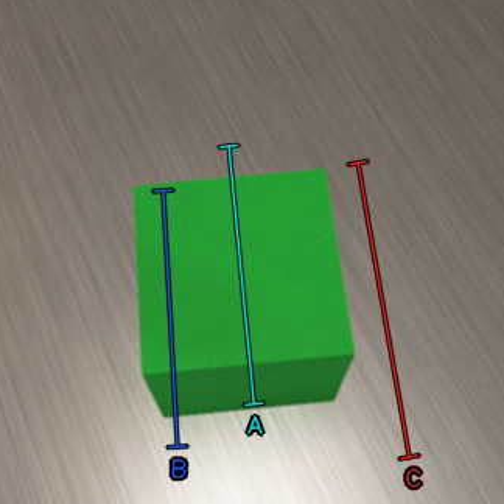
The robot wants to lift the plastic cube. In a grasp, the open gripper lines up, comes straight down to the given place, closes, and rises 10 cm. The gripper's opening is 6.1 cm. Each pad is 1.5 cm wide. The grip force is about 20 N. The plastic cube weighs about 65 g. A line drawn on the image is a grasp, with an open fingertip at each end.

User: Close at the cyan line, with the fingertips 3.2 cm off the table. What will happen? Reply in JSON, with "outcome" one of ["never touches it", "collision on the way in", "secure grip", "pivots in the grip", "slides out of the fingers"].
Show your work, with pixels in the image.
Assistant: Open fingertips: [228, 146] and [253, 404]
Way in: clear.
The fingers overlap it by 1.0 cm from their tips.
Width at the pads: 4.1 cm
Once gripped, the pads press on it head-on.
Weight: about 65 g
Center of mass: [239, 300], 0.1 cm horizontally from the middle of where it's gripped
The pads can hold that.
Answer: {"outcome": "secure grip"}
